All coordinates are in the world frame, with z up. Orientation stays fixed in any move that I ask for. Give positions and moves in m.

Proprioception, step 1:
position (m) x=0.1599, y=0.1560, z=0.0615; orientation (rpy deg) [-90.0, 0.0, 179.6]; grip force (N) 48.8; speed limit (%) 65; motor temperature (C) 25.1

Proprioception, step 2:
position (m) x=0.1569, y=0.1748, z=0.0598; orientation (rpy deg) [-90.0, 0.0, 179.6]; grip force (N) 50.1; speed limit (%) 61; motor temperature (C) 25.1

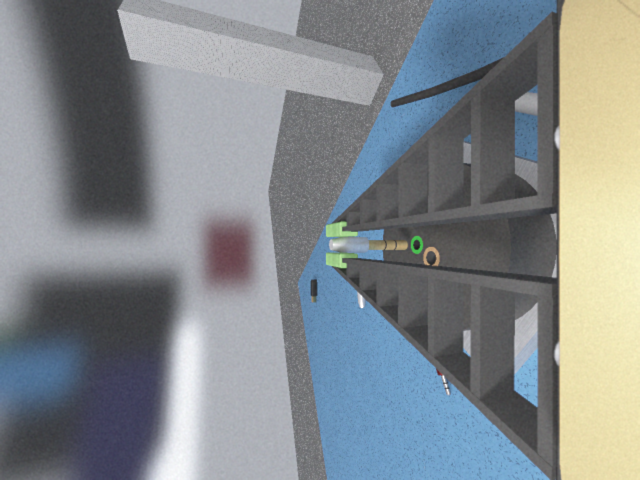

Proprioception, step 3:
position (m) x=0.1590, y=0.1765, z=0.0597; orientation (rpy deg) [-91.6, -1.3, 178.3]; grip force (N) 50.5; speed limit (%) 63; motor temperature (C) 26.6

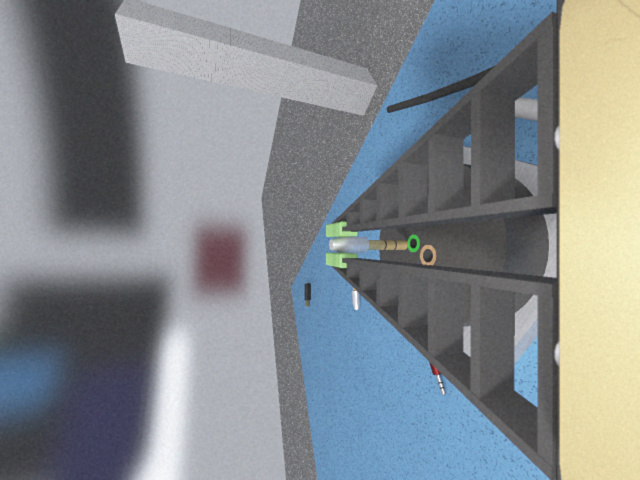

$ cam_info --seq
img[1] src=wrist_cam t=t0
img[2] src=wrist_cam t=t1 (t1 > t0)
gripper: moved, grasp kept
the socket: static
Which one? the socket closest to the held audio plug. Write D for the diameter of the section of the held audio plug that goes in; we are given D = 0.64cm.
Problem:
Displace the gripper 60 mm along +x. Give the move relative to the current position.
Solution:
x=0.0600, y=0.0000, z=0.0000
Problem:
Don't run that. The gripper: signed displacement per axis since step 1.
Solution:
x=-0.0009, y=0.0205, z=-0.0018
